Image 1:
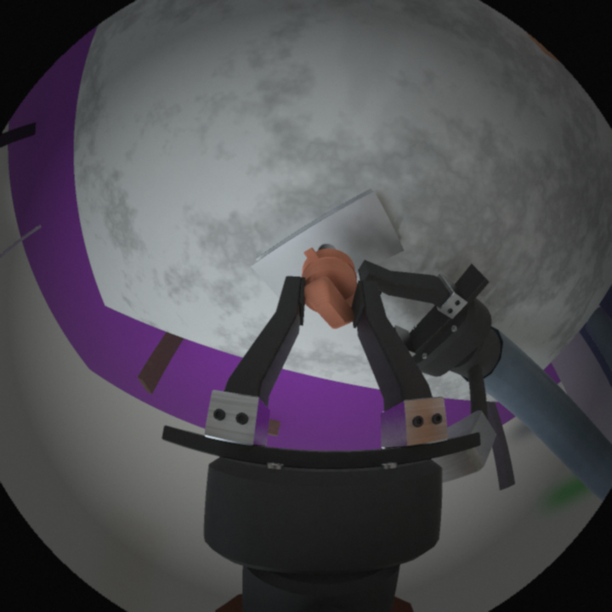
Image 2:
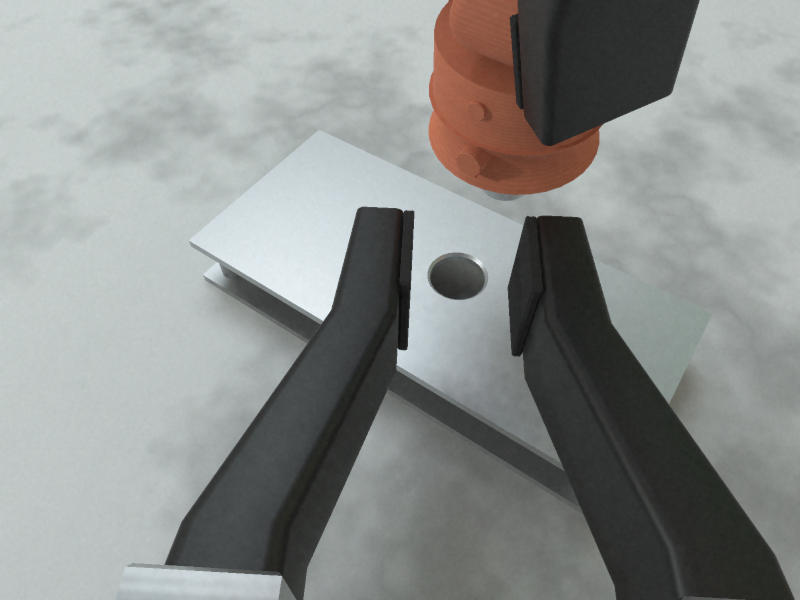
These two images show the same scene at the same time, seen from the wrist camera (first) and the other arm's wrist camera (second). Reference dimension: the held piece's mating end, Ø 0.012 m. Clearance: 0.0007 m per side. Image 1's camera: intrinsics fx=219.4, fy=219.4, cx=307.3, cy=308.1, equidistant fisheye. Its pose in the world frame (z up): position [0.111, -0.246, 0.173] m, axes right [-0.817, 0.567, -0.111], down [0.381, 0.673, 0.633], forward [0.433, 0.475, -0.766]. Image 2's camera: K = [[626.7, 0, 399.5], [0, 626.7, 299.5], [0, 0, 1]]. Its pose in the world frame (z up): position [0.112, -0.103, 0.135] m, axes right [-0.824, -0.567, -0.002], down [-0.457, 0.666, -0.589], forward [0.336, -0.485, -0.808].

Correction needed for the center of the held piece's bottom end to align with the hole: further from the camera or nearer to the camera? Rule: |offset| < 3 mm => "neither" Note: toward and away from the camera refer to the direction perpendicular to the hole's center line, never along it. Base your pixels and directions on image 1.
Further
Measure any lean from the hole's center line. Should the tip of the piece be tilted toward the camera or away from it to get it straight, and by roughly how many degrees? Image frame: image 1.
Away from the camera, 3°
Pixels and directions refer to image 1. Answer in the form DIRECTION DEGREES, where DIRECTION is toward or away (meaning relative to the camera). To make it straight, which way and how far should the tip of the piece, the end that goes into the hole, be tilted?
away 3
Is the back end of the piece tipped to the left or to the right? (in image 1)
right
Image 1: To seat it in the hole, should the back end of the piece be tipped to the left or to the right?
left
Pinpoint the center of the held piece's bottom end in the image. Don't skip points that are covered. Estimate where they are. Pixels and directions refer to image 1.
(327, 260)
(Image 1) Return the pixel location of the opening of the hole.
(326, 252)
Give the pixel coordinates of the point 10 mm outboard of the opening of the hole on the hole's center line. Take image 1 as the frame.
(326, 257)
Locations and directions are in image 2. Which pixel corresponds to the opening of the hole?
(457, 275)
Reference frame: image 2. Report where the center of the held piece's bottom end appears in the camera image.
(504, 181)
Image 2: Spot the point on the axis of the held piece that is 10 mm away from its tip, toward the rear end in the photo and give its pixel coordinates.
(510, 145)
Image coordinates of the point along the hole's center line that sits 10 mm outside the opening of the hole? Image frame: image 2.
(460, 248)
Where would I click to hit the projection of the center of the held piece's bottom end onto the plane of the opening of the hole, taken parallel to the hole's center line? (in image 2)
(488, 271)
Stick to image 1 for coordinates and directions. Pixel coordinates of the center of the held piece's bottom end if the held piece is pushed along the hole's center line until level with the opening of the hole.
(329, 243)
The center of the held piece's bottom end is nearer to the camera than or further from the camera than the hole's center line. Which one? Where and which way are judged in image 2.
Further
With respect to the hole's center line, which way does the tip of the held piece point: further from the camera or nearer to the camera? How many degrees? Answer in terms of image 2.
Further, 5°
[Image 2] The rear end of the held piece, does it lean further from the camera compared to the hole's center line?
No
